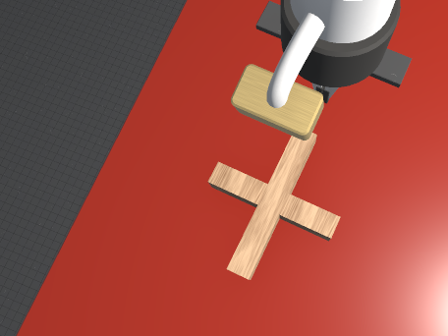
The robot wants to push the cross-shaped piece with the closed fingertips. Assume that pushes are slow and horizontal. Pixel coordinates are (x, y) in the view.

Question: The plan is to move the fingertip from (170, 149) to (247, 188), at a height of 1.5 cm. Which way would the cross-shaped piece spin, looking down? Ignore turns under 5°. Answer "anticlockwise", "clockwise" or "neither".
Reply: neither
